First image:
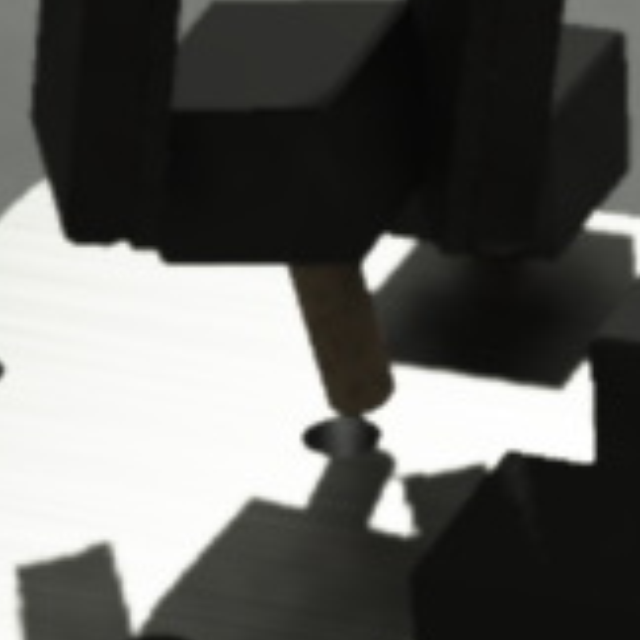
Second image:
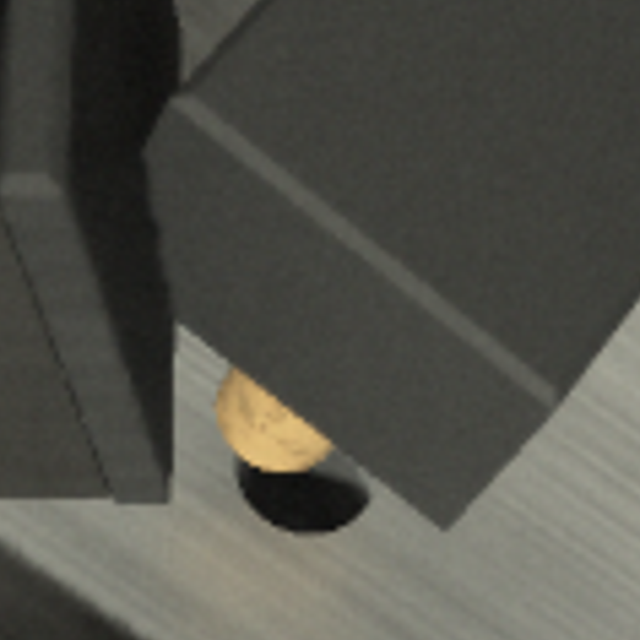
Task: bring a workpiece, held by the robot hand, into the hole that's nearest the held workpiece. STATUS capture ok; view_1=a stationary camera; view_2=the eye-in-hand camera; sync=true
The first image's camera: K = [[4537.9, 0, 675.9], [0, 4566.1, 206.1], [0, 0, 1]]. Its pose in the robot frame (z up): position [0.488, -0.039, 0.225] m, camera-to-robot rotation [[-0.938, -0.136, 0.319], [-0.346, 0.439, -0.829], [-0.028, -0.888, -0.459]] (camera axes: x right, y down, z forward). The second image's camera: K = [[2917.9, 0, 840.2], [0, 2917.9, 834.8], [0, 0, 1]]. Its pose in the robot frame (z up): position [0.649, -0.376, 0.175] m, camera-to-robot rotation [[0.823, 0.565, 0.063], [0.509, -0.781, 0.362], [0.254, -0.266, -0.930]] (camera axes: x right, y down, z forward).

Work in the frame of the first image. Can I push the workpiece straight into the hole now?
Not yet. Tilt the workpiece's top 10.7° right, pivoting on its bottom. Shift the workpiece 2 mm left and 1 mm farther from the camera. Then guide it straight in.
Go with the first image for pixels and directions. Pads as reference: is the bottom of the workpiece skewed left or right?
right
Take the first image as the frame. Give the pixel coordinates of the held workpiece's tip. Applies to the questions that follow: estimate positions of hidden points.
(363, 401)
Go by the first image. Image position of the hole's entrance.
(341, 436)
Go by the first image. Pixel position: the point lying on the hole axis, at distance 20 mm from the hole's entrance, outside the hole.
(326, 214)
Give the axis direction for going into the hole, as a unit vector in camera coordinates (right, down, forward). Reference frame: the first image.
[0.03, 0.89, 0.46]
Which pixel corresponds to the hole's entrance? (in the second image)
(306, 469)
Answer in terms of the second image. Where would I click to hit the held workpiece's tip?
(273, 419)
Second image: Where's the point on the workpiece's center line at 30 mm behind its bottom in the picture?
(478, 123)
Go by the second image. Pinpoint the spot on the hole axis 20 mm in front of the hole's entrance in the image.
(346, 287)
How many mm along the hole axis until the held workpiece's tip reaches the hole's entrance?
3 mm
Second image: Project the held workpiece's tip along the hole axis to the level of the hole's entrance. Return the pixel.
(268, 447)
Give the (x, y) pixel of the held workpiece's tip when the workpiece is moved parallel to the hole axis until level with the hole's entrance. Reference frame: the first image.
(366, 438)
